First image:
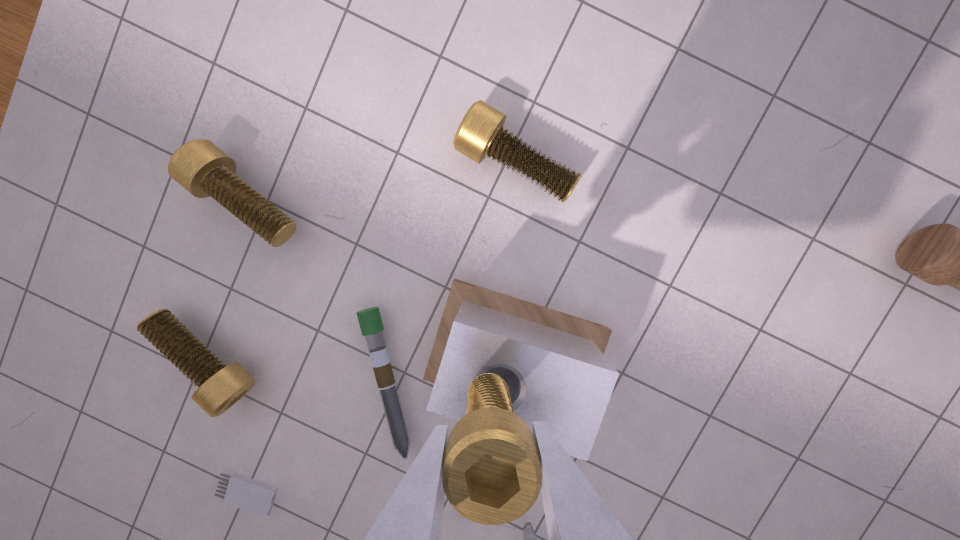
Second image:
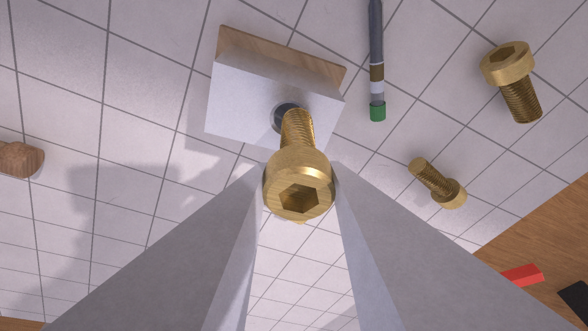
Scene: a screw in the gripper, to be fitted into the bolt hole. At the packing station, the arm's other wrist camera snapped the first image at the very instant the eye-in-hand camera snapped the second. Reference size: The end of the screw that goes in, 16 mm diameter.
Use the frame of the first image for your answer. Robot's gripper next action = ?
Swing the screw's tail end 2° left, pivoting on its tip. Shift the screw 4 mm right. Then guide it straight in.
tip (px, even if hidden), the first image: [488, 391]
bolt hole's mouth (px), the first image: [499, 389]
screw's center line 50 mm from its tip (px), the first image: [491, 463]
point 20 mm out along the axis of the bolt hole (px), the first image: [500, 412]
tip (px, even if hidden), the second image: [297, 120]
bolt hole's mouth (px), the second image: [288, 119]
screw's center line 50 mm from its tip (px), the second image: [298, 183]
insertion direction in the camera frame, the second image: [-0.04, -0.57, 0.82]
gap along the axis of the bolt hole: 2 mm
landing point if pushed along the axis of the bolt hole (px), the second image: [297, 119]
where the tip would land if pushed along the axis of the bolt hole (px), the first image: [488, 389]
